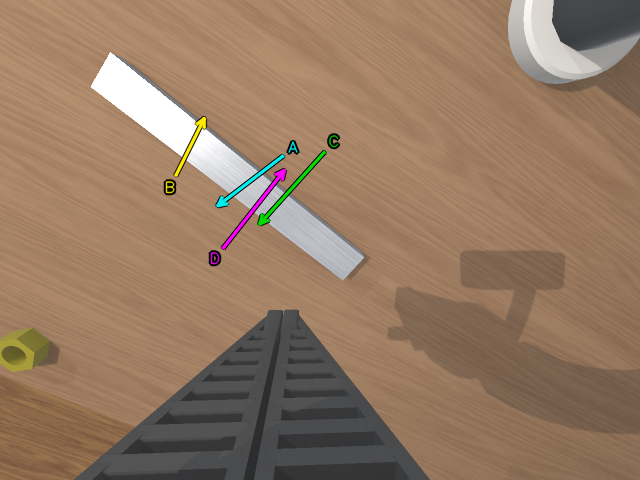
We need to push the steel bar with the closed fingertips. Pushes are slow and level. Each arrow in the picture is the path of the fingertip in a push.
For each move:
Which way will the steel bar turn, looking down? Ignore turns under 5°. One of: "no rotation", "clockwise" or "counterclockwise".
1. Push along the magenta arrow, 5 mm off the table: counterclockwise
